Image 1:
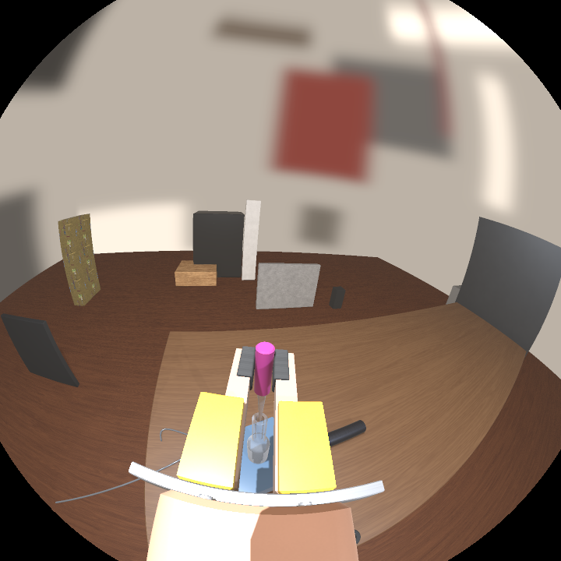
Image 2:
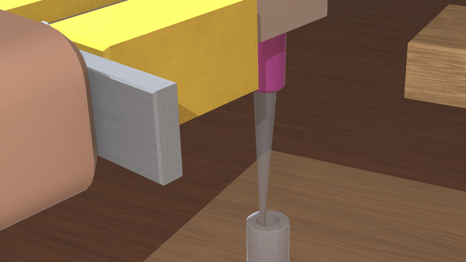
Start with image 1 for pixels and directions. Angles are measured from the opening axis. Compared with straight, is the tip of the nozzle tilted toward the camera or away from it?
The tip is tilted 2.2° toward the camera.
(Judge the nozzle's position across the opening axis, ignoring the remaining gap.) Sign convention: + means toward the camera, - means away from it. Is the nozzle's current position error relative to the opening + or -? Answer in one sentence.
The error is +.
